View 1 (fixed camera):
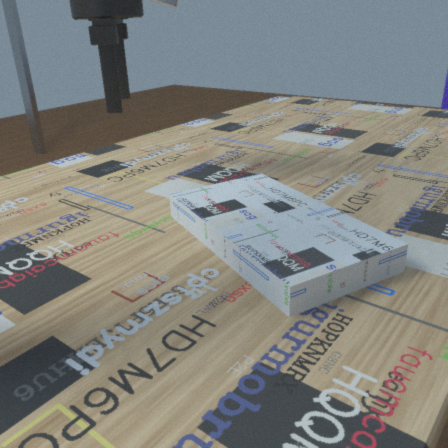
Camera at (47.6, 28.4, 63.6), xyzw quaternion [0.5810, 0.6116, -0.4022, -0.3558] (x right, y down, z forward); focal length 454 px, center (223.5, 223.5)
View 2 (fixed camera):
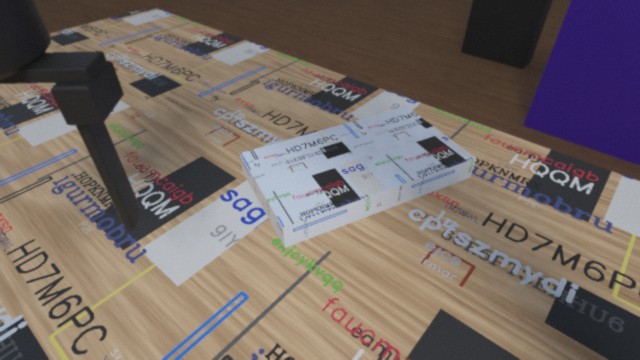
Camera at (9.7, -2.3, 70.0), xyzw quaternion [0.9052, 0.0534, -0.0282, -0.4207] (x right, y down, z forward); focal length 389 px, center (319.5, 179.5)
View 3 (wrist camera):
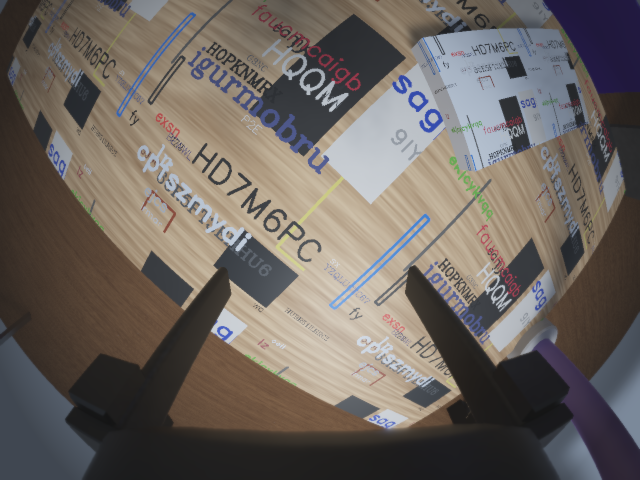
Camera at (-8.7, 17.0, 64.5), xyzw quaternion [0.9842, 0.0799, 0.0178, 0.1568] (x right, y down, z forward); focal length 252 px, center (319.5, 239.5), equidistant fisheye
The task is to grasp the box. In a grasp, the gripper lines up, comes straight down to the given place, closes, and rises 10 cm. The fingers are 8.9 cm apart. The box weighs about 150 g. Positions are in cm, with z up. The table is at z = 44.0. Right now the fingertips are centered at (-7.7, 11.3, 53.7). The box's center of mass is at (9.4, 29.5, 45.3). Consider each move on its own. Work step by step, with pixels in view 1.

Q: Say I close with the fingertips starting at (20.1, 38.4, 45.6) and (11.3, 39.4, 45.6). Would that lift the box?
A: Open fingertips: (404, 290) and (385, 234)
Their height above the table: 1.6 cm
Way in: clear.
The fingers overlap it by 1.0 cm from their tips.
They meet a corner or a slope.
That's too steep for friction to hold.
Answer: No

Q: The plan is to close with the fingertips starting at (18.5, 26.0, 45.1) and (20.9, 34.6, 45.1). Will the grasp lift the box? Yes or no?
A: Open fingertips: (228, 282) and (349, 302)
Their height above the table: 1.1 cm
Way in: clear.
The fingers overlap it by 1.5 cm from their tips.
They meet a corner or a slope.
That's too steep for friction to hold.
Answer: No
